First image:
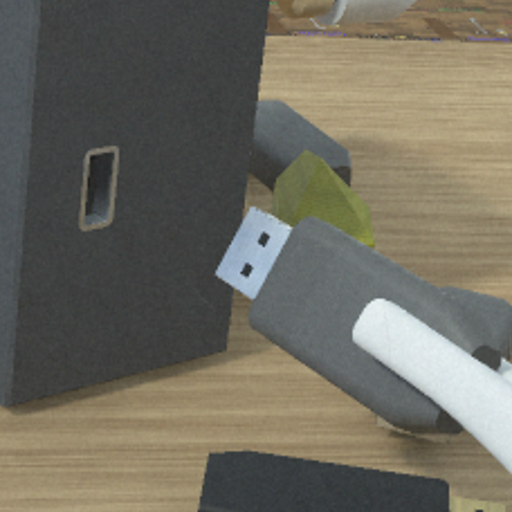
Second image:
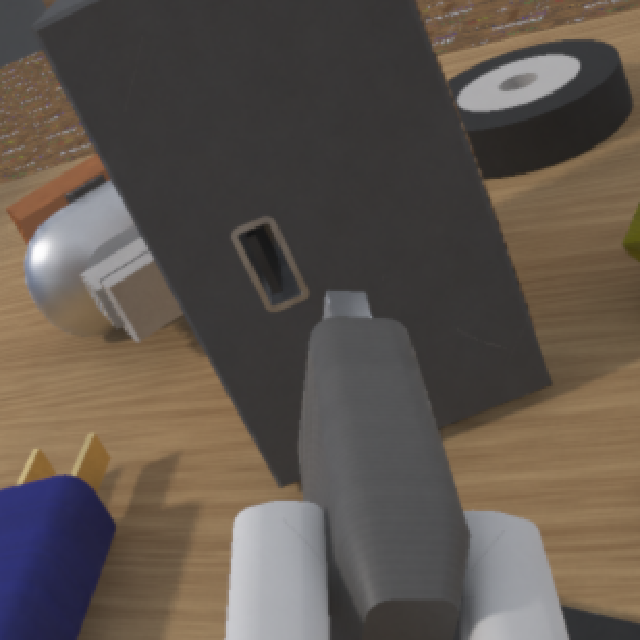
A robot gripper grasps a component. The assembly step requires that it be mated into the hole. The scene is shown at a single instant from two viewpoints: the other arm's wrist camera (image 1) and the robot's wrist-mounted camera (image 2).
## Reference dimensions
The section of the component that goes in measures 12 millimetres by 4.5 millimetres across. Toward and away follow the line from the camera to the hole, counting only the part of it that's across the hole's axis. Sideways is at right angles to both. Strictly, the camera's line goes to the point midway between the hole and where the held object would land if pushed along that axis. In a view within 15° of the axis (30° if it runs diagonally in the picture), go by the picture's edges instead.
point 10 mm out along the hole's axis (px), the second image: (272, 297)

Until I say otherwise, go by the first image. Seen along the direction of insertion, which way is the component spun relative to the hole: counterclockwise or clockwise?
It's spun clockwise.

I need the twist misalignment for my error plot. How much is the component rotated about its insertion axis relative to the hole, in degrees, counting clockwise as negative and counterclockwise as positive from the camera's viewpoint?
-28°

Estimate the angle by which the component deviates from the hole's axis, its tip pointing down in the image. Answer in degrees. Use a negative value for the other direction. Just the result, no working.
0
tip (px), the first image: (241, 243)
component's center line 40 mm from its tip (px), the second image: (387, 577)

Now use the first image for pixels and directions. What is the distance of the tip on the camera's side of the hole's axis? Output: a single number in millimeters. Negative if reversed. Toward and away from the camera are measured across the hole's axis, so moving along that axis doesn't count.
-7

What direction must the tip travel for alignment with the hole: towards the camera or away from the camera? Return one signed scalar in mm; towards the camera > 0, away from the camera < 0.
7
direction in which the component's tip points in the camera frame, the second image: [-0.06, -0.50, 0.86]
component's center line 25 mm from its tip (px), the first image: (349, 313)
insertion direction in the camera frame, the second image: [-0.05, -0.50, 0.87]
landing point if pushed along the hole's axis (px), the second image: (323, 242)
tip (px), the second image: (340, 336)
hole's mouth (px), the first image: (99, 188)
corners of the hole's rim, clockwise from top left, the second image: (236, 234), (268, 221), (303, 294), (272, 306)
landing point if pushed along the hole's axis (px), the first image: (140, 180)
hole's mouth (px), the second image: (270, 265)

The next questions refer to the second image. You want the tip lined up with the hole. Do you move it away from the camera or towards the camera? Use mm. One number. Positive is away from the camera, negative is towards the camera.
2

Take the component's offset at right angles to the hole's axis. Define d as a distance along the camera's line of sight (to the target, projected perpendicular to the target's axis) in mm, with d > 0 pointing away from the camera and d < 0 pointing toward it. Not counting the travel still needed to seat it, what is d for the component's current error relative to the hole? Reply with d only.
-2
